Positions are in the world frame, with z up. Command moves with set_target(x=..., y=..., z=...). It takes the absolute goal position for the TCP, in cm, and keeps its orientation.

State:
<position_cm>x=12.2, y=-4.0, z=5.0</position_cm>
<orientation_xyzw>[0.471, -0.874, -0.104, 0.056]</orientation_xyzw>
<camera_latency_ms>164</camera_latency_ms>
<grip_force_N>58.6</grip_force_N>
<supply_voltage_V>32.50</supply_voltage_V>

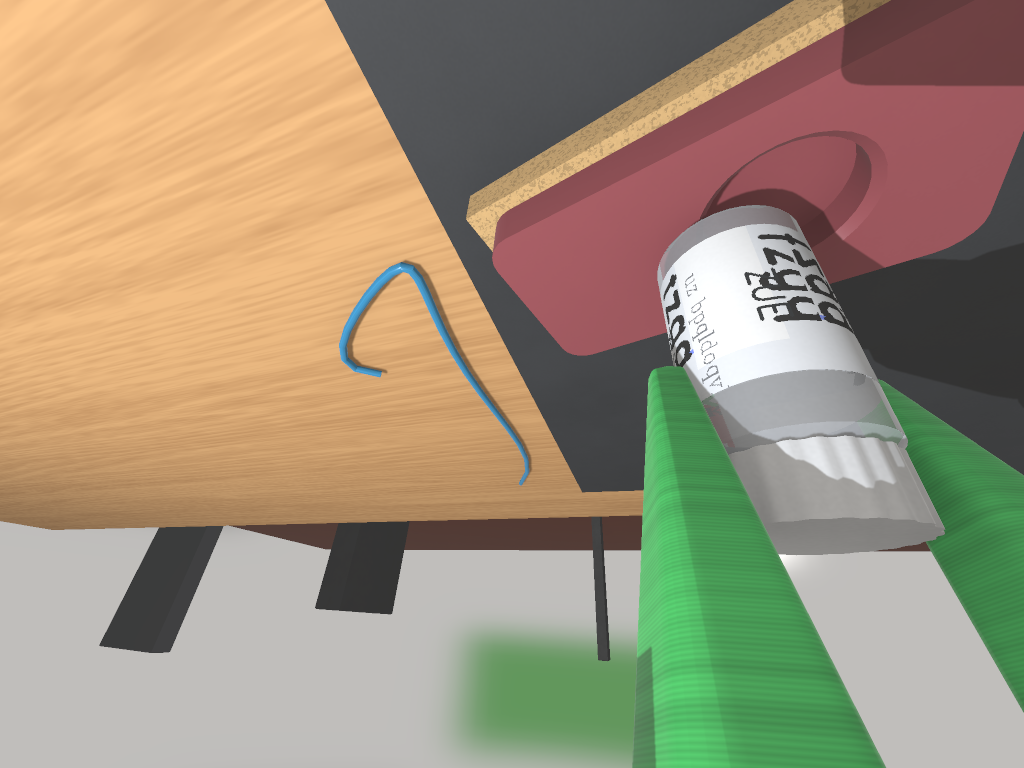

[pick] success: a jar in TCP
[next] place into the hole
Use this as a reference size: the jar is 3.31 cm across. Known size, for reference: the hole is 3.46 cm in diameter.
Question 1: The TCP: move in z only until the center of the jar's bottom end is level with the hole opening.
set_target(x=12.2, y=-4.0, z=4.7)
